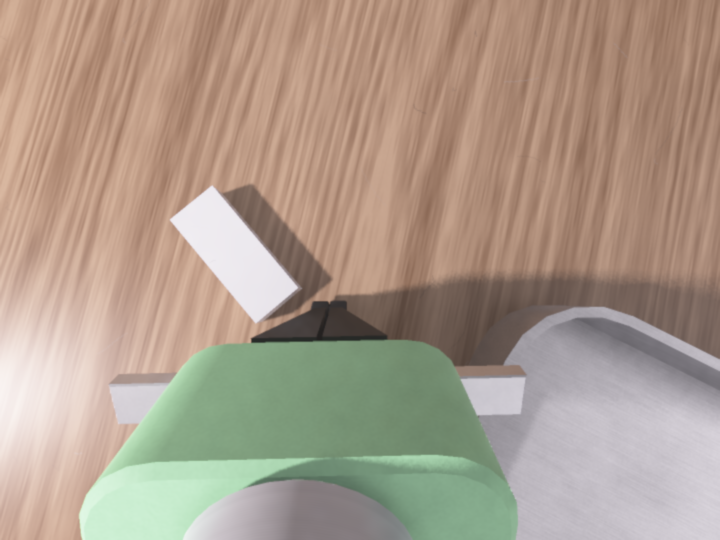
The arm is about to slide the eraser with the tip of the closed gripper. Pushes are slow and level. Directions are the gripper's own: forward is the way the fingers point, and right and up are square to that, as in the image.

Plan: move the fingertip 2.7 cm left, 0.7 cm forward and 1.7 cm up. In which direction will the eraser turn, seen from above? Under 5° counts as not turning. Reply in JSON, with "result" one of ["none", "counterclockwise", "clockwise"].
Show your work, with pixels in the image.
The push goes from (330, 318) to (263, 273).
In the image, it goes mostly left.
The center of mass is at (238, 255).
The push's line passes through the center of mass.
Pushing left, through the center of mass, slides it with almost no turn.
Answer: {"result": "none"}
